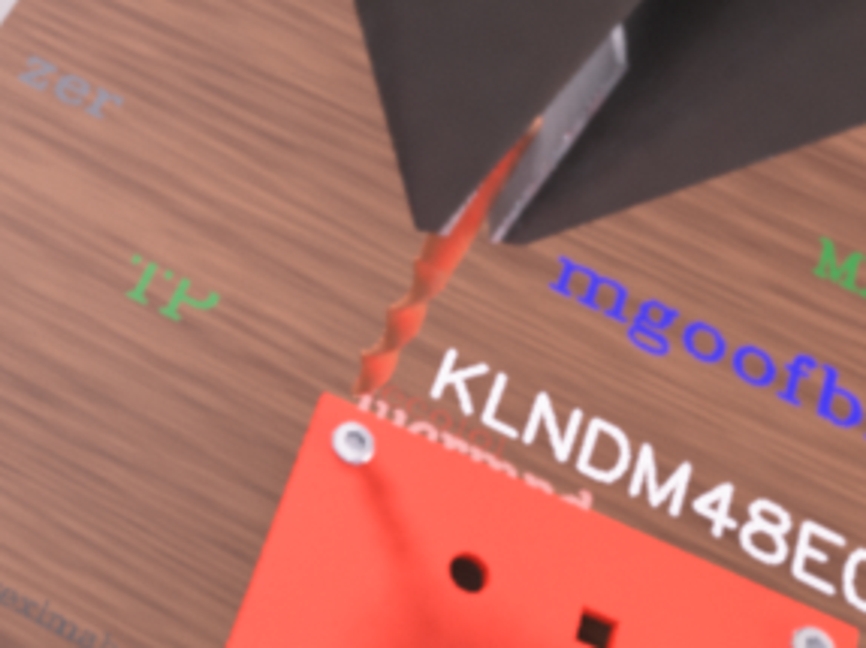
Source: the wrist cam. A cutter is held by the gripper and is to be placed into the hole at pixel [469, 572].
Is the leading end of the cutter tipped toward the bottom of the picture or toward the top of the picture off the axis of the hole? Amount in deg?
down, 3 degrees
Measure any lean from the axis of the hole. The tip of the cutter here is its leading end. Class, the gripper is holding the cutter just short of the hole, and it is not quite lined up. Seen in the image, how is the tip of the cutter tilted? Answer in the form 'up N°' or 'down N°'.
down 3°
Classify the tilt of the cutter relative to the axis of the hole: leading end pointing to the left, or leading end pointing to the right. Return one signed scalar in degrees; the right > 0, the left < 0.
1
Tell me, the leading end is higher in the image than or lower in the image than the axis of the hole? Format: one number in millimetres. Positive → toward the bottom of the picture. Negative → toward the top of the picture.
-20.9
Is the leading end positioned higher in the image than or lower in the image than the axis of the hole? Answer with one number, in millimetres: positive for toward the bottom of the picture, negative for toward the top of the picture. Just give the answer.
-20.9
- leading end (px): (362, 386)
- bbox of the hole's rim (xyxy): [448, 551, 490, 594]
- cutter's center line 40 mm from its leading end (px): (468, 206)
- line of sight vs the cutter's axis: 33 degrees
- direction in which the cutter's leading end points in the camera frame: [-0.11, 0.56, 0.82]
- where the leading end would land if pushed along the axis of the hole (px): (346, 410)
